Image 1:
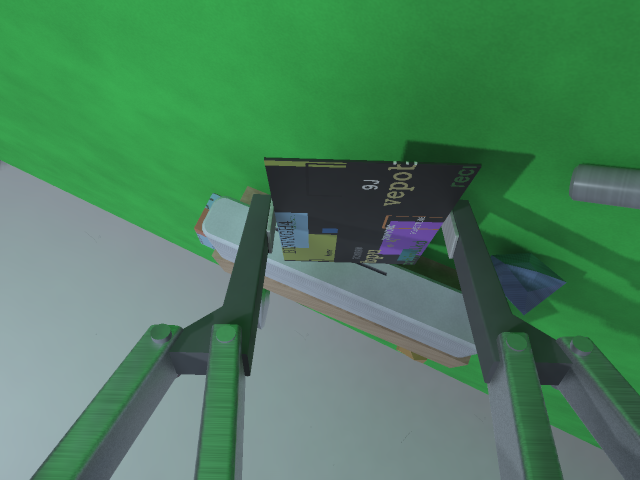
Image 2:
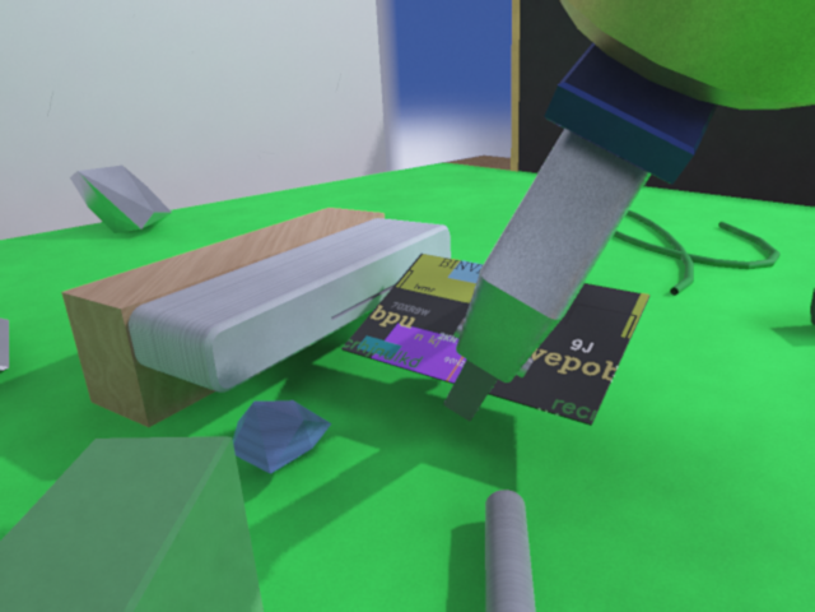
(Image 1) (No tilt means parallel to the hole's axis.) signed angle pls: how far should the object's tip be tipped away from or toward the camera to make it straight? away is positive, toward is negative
+2°
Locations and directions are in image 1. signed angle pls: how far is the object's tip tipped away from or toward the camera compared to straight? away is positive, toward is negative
-2°
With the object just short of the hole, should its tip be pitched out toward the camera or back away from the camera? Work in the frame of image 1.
Back away from the camera
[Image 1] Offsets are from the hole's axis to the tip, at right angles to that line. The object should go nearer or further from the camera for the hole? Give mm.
Further, 7 mm.
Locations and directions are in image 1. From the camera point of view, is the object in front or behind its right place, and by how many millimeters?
In front, 7 mm
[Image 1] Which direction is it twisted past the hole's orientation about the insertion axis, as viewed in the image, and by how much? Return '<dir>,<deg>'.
counterclockwise,22
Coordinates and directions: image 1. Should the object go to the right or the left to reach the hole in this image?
The left
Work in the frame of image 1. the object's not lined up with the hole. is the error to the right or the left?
to the right
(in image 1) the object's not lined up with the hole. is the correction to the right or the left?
to the left
